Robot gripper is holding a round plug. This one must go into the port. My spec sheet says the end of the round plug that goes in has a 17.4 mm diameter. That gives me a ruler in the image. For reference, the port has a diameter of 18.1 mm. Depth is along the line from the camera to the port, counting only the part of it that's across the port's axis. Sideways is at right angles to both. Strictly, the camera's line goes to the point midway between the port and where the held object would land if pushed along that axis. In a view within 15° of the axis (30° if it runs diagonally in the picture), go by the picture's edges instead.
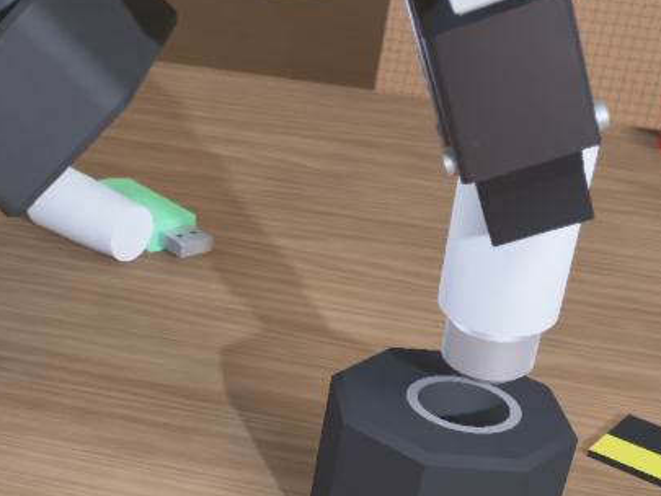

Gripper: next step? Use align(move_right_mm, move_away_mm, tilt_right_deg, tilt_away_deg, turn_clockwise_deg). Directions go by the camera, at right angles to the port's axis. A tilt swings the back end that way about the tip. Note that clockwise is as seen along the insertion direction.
align(-2.3, -0.2, 2, 7, 0)
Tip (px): (485, 366)
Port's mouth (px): (463, 403)
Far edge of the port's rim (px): (468, 383)
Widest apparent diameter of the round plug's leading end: 65 px
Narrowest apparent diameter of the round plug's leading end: 34 px
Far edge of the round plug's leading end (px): (488, 349)
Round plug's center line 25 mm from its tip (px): (508, 253)
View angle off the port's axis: 62°
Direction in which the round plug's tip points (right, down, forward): [0.02, 0.81, 0.59]
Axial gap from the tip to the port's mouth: 9.0 mm
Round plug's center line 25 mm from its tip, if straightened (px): (514, 247)
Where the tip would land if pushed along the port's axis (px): (475, 405)
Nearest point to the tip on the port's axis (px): (473, 364)
